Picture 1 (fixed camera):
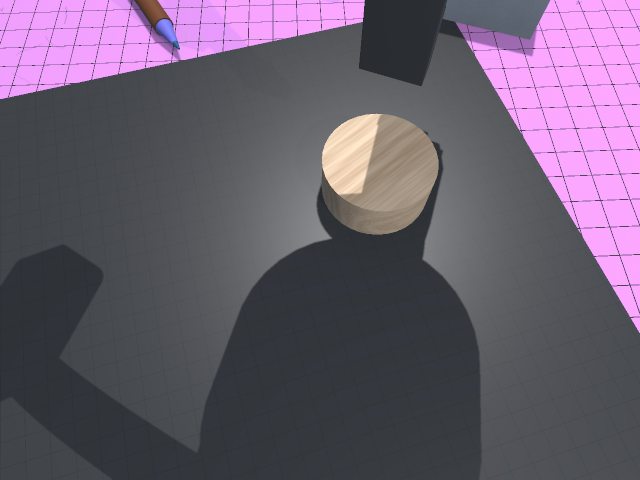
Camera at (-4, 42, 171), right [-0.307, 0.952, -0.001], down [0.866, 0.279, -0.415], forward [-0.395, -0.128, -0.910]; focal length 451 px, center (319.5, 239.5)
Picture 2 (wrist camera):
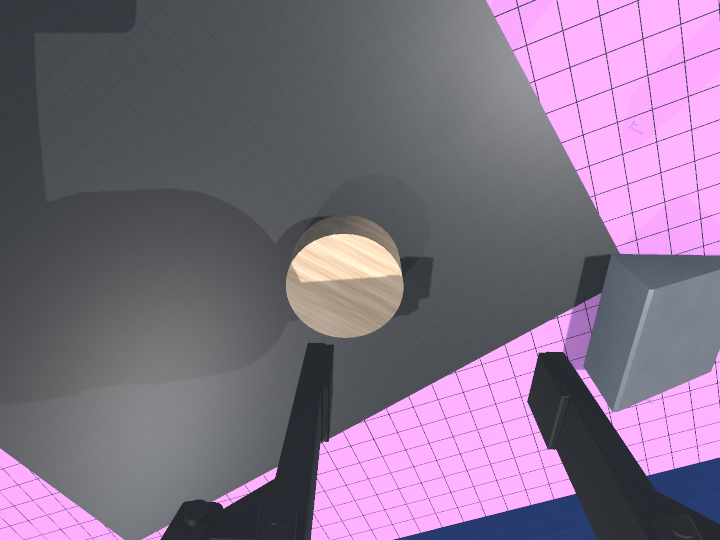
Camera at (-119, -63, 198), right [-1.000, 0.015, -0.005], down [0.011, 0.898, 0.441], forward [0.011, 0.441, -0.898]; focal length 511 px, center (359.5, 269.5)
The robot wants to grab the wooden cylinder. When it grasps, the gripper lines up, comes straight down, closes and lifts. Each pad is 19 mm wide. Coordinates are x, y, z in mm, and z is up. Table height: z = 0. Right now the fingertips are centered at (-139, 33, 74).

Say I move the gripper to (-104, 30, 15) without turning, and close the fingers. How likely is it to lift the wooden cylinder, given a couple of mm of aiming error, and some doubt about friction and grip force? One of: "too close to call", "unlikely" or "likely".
too close to call
